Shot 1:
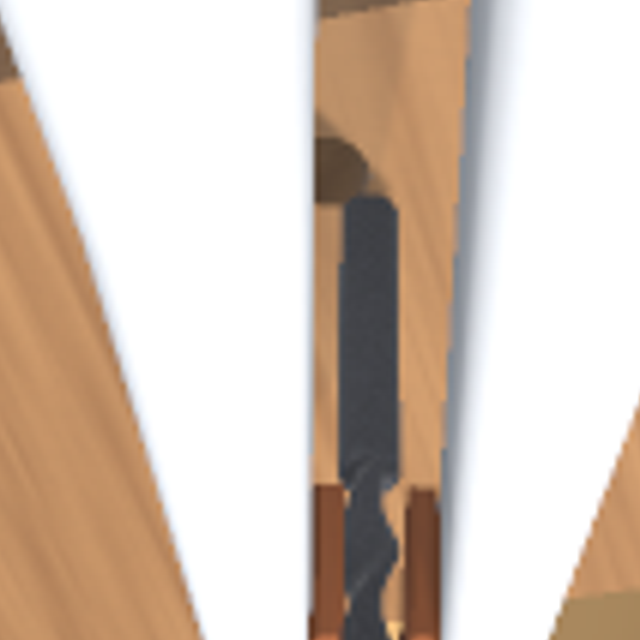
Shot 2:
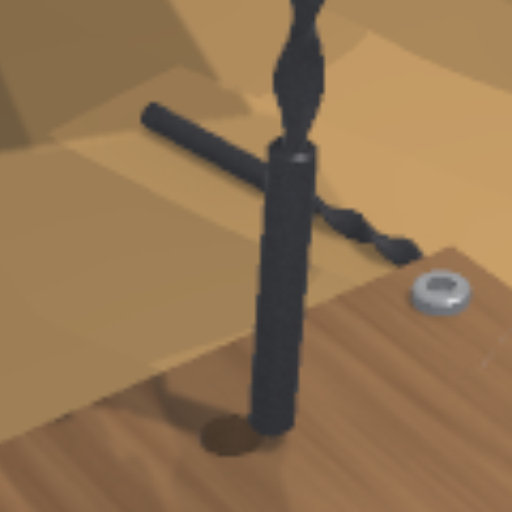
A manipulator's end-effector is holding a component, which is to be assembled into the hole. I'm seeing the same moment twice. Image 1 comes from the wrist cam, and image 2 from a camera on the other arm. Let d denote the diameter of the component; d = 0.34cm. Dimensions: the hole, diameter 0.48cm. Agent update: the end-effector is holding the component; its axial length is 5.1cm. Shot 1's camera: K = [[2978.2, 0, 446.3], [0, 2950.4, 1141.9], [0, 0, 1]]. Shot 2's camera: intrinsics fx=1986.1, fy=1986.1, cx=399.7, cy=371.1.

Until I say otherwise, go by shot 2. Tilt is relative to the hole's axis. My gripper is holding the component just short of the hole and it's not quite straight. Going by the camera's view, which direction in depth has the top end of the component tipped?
Away from the camera

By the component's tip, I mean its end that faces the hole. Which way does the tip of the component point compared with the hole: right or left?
Left

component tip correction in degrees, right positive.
6

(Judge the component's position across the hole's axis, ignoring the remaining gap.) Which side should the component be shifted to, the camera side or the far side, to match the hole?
The far side, 1 mm.

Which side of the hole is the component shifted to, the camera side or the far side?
The camera side, 1 mm.

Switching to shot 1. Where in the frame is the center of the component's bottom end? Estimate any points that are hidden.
(369, 214)

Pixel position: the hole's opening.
(328, 172)

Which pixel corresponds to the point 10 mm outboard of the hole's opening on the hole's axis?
(306, 280)

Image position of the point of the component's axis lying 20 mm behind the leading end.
(369, 439)

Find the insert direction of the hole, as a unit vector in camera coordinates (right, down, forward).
[0.10, -0.80, 0.59]

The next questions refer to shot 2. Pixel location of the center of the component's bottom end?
(271, 425)

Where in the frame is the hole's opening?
(232, 435)

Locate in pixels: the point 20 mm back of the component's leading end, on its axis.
(290, 185)

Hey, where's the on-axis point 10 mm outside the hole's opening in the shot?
(224, 325)

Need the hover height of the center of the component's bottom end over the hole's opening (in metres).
0.001

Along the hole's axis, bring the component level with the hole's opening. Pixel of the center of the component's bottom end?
(272, 440)

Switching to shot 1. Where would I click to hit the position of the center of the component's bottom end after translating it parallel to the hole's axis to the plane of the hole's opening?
(372, 199)

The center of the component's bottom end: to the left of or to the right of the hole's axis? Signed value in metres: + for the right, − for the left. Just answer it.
+0.003

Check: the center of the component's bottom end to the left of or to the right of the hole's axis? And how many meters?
0.003 m right
